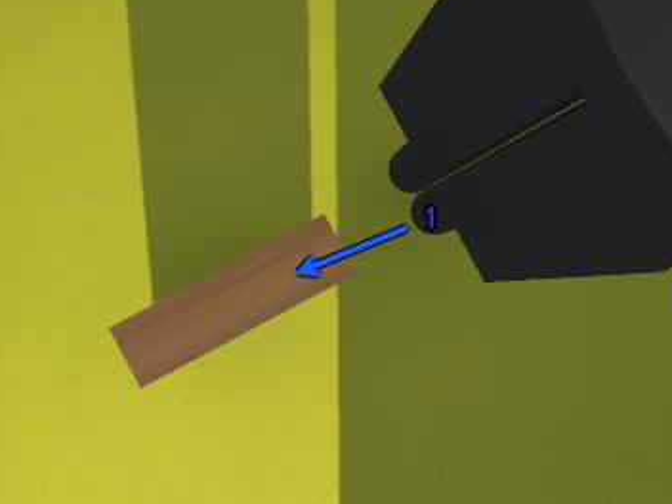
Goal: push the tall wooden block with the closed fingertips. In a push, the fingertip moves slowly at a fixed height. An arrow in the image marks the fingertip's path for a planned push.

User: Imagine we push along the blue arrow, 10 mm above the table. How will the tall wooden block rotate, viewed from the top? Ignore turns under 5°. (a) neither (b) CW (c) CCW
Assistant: a
